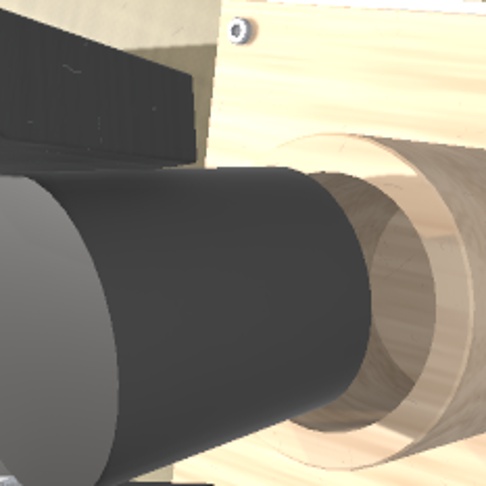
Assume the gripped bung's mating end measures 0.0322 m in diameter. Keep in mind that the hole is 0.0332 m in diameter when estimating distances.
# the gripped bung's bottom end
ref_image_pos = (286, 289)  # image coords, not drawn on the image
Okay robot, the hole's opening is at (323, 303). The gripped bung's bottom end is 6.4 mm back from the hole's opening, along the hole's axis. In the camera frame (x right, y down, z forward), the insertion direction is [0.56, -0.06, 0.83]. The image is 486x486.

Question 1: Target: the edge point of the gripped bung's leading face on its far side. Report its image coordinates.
(213, 293)
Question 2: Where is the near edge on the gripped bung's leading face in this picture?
(369, 284)
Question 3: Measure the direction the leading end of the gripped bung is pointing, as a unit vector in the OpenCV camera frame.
[0.71, -0.16, 0.68]
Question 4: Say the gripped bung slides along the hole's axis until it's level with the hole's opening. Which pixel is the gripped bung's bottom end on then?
(317, 287)
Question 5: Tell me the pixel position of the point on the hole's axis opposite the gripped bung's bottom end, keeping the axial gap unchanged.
(292, 305)
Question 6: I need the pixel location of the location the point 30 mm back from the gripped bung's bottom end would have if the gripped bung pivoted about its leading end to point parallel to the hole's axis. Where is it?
(101, 302)
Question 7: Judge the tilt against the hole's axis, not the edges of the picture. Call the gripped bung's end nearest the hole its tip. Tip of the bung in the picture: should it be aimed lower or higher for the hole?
lower
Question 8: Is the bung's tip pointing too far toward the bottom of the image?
No
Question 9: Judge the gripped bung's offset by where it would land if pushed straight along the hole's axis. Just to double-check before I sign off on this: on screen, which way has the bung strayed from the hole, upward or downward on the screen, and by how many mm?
Upward, 2.1 mm
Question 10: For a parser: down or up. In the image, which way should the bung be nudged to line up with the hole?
down
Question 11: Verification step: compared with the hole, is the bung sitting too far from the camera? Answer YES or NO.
YES
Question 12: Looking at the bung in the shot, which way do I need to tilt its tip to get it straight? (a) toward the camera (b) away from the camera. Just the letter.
b
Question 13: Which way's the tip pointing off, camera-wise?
Toward the camera.
